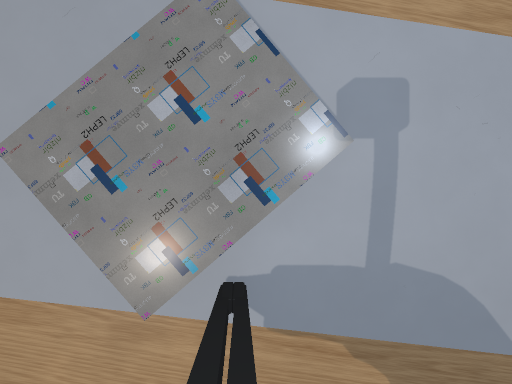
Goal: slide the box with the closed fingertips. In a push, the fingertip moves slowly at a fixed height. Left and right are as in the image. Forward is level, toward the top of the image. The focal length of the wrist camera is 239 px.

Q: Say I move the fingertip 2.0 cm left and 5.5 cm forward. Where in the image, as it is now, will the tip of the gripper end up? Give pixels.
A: (206, 213)

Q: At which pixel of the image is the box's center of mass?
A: (182, 147)

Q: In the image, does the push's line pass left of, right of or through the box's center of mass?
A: Through it

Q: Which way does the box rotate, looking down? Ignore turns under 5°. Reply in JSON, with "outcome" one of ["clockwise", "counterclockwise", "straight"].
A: {"outcome": "straight"}
